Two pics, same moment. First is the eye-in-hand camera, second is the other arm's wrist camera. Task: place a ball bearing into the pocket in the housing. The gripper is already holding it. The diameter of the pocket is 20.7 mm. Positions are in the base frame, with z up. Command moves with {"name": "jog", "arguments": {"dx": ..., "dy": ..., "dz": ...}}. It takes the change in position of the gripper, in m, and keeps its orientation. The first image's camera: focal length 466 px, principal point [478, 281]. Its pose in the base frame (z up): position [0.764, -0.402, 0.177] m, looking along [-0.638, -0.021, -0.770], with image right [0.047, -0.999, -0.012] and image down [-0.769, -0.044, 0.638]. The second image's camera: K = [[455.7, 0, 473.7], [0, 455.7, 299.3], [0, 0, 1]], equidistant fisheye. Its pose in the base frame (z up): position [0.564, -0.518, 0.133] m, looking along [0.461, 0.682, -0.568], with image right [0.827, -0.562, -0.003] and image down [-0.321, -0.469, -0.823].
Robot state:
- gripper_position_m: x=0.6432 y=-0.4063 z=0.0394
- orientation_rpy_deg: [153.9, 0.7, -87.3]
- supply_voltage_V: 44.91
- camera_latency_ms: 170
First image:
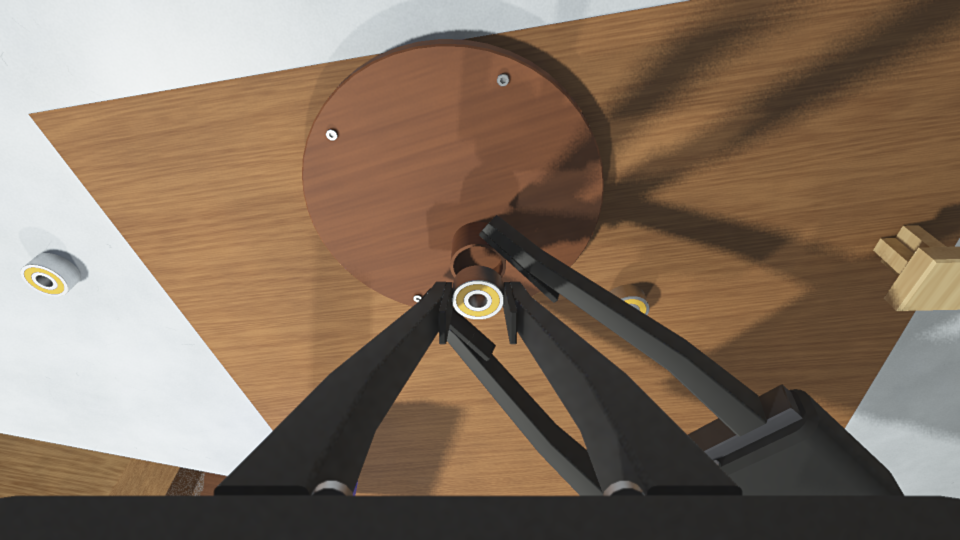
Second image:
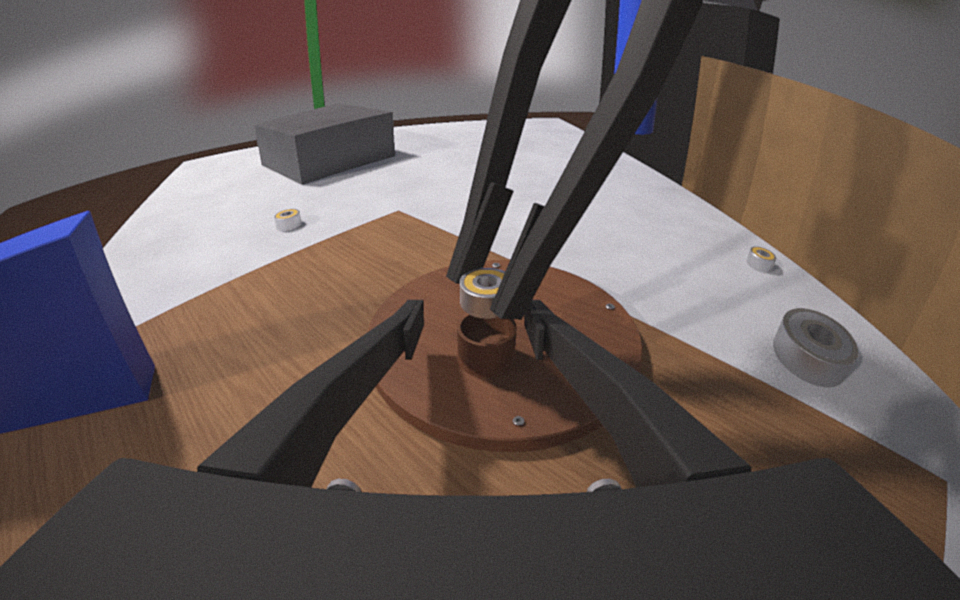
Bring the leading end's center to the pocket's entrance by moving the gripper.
{"name": "jog", "arguments": {"dx": 0.0002, "dy": 0.0002, "dz": -0.0116}}
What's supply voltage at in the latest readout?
44.91 V
